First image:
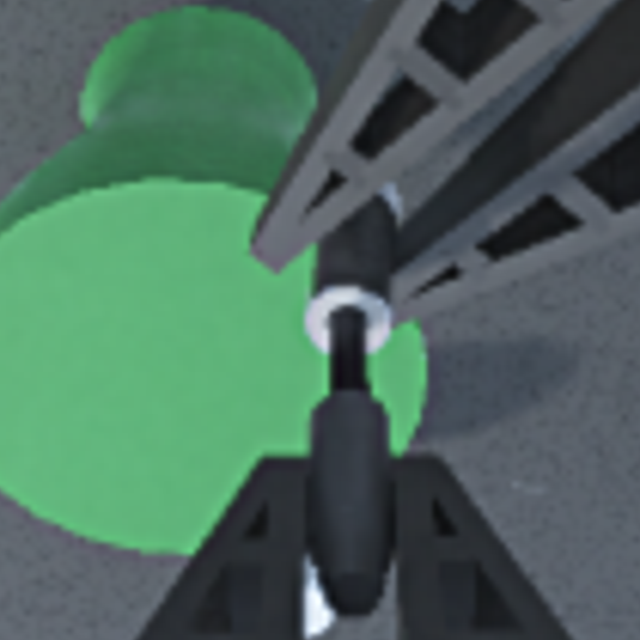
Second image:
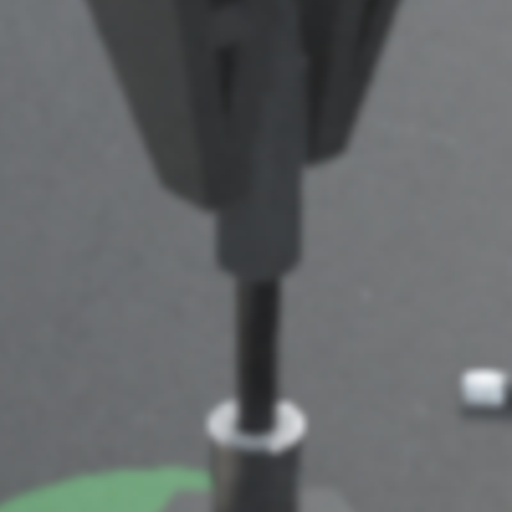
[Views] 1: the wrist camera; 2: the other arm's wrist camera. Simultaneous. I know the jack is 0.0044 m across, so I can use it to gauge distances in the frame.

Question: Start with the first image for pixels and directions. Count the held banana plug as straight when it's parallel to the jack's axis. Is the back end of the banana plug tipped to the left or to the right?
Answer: right
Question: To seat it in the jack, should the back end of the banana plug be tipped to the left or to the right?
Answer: left
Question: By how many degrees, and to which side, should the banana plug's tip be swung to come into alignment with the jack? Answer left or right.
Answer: 3.1 degrees, right
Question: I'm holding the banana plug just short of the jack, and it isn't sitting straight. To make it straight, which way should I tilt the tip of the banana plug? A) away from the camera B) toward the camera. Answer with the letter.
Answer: B
